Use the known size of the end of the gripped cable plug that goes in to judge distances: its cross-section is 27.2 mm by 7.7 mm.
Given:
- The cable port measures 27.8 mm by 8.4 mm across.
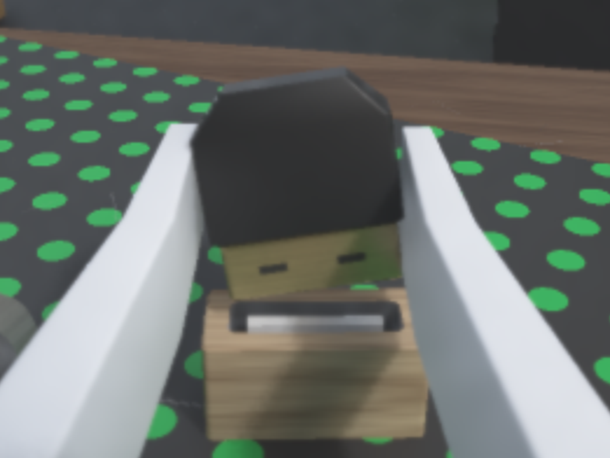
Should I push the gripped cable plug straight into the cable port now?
No. Swing the gripped cable plug's top 9.8° to the right and 9.0° nearer to the camera, pivoting on its leading end. Then push it straight in.
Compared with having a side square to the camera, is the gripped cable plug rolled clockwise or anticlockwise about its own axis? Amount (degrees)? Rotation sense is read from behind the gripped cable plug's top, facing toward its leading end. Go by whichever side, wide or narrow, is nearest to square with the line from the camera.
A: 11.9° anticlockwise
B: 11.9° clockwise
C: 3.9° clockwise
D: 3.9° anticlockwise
C
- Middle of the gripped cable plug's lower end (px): [316, 279]
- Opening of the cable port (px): [315, 316]
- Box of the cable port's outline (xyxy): [227, 300, 405, 333]
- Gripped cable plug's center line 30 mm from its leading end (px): [286, 94]
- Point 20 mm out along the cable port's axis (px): [318, 207]
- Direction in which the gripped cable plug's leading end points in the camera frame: [0.15, 0.94, 0.31]
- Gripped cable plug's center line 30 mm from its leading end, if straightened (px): [321, 102]
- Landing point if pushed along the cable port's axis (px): [315, 315]
